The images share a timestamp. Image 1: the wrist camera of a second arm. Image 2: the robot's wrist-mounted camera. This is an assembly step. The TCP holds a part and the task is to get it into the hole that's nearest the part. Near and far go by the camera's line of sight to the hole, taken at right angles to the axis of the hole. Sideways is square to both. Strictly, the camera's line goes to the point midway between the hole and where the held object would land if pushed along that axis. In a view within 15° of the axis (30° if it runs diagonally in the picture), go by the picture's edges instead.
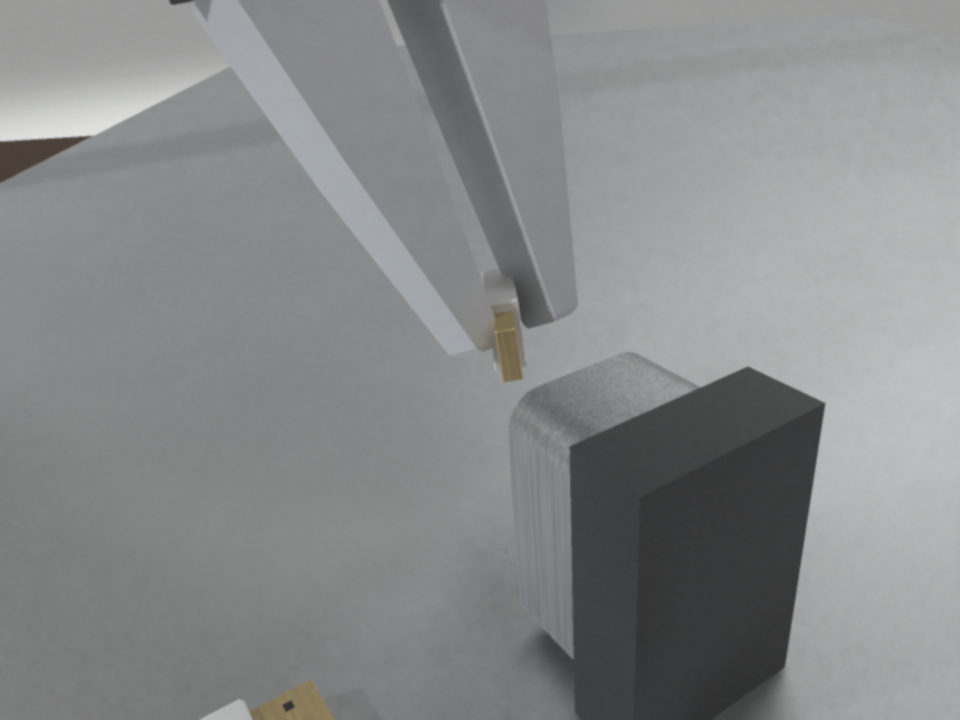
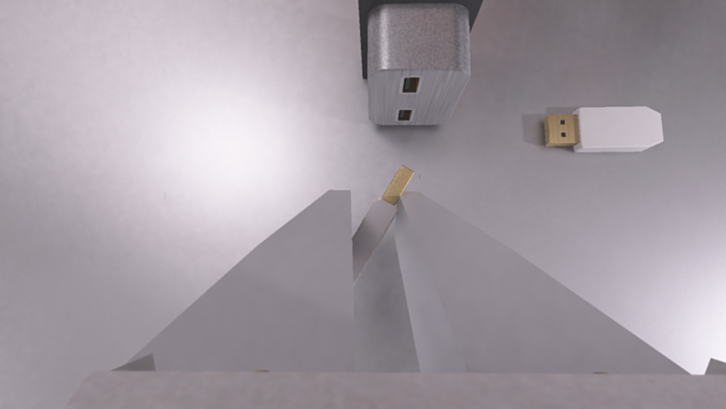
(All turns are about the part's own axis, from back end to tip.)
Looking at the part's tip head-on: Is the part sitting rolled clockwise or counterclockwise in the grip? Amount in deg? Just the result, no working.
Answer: Clockwise, 3 degrees
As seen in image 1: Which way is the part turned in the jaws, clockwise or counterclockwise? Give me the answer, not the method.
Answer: Clockwise
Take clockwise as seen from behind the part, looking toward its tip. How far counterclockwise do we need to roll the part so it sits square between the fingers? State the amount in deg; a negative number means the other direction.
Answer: -3
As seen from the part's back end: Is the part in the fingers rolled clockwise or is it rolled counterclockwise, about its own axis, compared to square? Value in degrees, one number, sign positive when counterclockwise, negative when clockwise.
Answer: 3
